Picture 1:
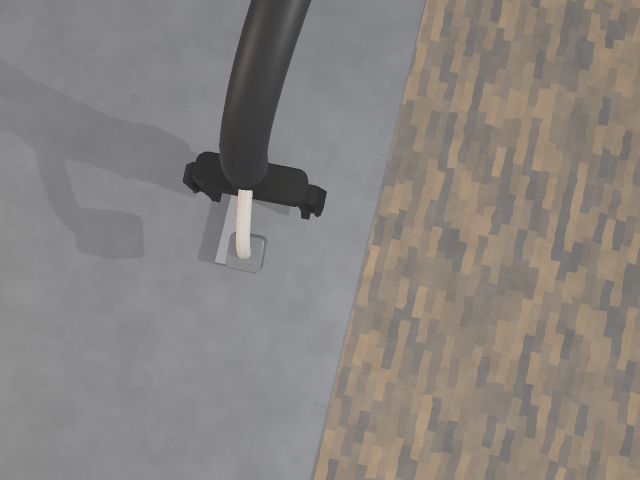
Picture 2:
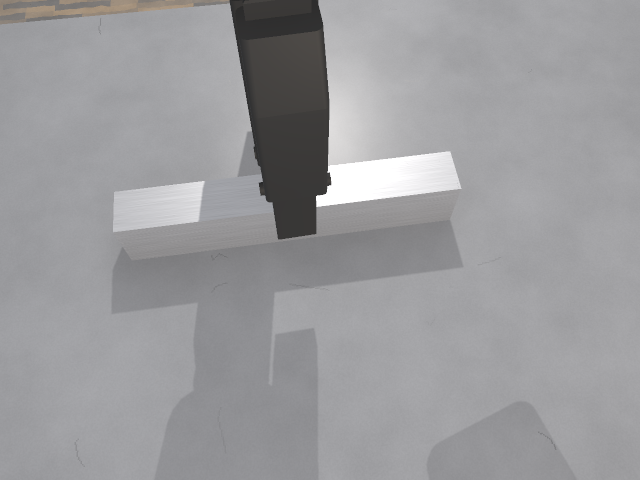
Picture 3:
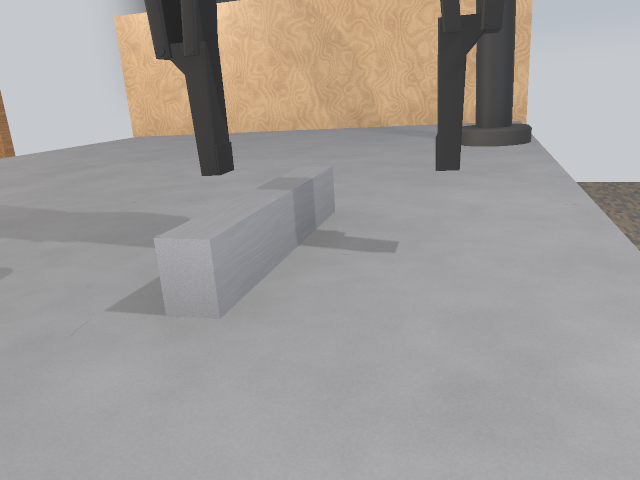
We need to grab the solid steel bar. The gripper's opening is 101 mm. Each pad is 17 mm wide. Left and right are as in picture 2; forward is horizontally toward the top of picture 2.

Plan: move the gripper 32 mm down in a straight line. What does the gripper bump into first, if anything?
Nothing
